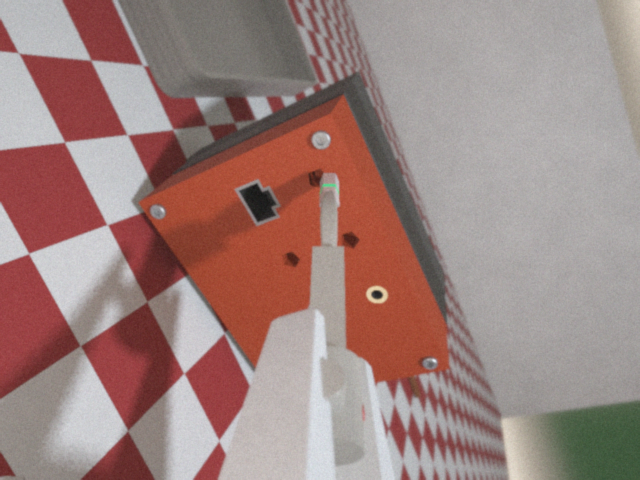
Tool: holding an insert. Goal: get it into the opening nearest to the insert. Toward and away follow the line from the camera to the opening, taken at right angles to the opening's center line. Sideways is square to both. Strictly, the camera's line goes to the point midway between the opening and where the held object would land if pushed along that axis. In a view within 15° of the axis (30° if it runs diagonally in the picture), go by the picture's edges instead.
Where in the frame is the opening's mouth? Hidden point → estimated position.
(318,178)

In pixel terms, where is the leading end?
(329,178)

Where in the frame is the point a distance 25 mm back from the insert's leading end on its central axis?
(328,242)

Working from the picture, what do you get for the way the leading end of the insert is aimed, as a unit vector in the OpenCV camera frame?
[0.02, -0.73, 0.68]

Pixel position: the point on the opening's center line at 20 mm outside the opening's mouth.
(302,208)

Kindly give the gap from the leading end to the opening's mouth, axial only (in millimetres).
3.7

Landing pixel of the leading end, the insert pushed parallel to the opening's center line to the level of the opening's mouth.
(331,174)

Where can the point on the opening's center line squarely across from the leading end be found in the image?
(315,183)

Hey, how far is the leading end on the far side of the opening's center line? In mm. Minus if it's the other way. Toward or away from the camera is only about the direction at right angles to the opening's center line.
-3.3

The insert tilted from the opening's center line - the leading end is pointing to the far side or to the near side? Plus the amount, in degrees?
11° to the near side

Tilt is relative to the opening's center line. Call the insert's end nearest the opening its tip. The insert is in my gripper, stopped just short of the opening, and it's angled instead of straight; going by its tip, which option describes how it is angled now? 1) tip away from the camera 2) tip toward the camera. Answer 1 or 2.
2

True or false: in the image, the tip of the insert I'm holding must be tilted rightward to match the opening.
True

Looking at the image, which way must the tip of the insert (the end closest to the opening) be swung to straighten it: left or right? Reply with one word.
right

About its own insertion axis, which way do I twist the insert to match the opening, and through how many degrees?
Counterclockwise, through 27 degrees.

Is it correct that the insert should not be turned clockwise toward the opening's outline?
Yes

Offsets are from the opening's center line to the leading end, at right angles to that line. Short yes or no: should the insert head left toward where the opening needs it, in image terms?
Yes

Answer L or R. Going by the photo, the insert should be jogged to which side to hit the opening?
L
